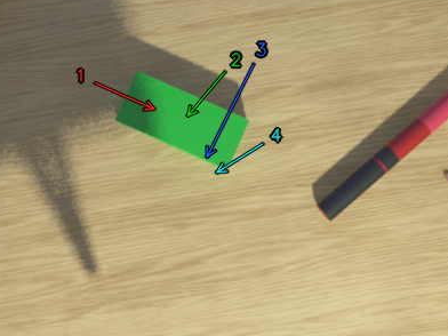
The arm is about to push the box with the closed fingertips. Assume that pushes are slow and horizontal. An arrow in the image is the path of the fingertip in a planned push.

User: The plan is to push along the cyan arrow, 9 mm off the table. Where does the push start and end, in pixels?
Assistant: From [262, 143] to [217, 172]

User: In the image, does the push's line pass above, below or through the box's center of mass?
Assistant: Below it

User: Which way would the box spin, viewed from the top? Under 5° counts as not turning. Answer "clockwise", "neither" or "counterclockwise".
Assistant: clockwise
